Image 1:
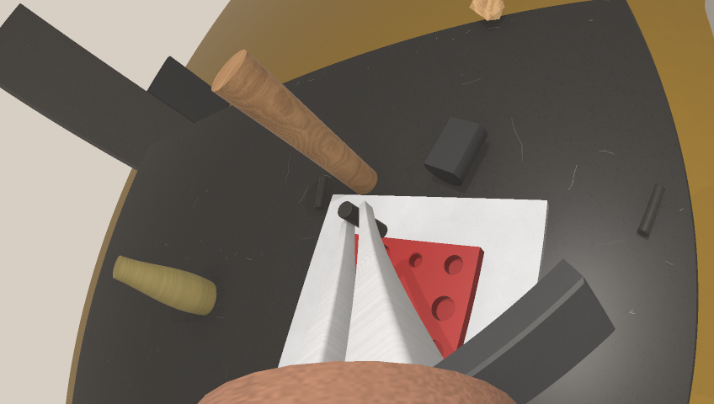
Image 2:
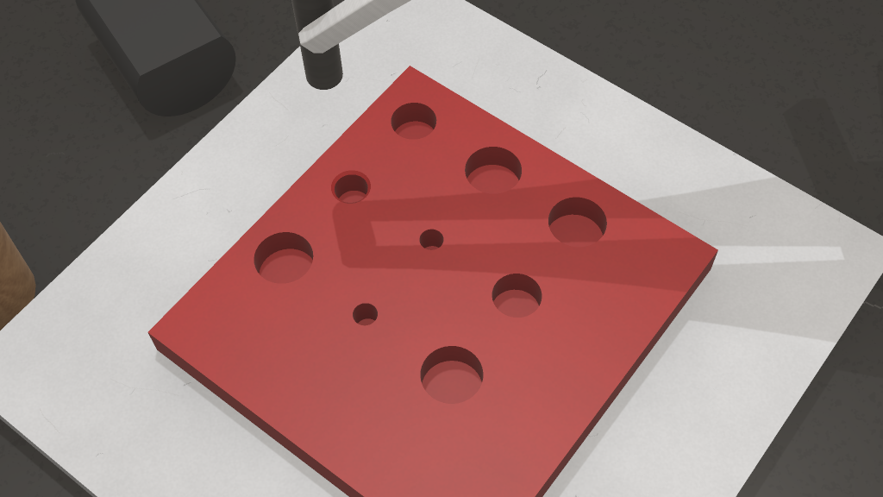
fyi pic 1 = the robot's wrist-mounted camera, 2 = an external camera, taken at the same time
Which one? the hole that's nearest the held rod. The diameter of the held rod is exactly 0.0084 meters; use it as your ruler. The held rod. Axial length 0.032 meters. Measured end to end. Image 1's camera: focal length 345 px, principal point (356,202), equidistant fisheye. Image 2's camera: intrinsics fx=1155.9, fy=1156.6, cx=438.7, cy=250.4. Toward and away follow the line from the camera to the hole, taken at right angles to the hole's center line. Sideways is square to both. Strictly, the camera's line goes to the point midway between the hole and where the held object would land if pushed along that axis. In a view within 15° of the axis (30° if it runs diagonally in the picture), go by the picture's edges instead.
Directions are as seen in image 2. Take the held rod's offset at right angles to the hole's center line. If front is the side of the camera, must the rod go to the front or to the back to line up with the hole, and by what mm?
To the front, 2.2 mm.

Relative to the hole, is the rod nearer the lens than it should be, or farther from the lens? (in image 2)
Farther

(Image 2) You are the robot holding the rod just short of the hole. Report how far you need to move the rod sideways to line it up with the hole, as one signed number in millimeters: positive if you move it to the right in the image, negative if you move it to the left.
+2.2 mm

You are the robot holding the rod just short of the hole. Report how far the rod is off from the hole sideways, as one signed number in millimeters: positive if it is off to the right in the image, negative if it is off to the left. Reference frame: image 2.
-2.2 mm

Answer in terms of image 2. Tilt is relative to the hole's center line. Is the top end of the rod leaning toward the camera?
Yes

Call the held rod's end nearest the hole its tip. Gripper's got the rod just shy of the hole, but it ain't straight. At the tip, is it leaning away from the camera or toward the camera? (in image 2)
Away

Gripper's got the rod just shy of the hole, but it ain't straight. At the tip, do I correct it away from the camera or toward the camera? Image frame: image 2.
Toward
